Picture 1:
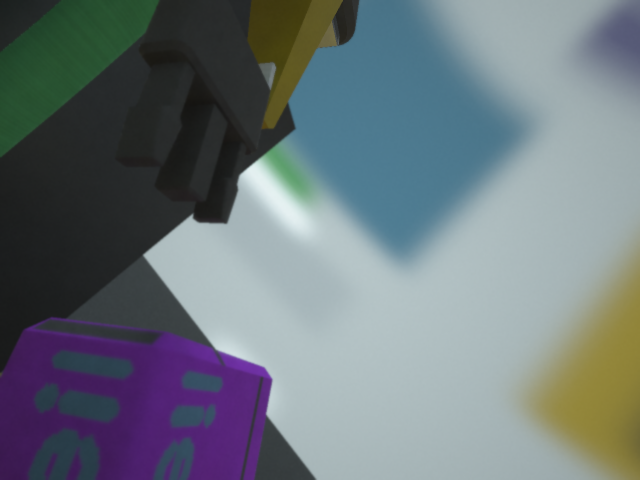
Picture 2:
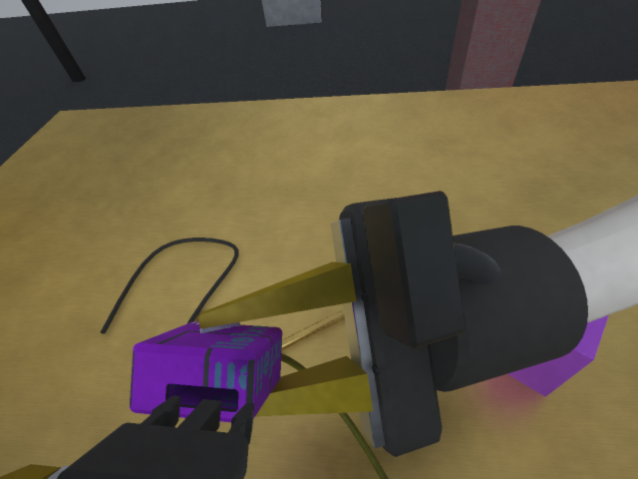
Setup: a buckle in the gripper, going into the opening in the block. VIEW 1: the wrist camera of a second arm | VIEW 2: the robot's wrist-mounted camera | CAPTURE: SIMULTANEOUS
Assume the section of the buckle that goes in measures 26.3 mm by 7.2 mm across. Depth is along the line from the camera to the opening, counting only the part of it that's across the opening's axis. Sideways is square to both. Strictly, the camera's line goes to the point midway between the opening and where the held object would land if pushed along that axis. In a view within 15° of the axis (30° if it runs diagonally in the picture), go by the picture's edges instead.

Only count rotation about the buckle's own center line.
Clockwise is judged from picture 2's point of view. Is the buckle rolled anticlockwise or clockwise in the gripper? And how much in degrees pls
0°
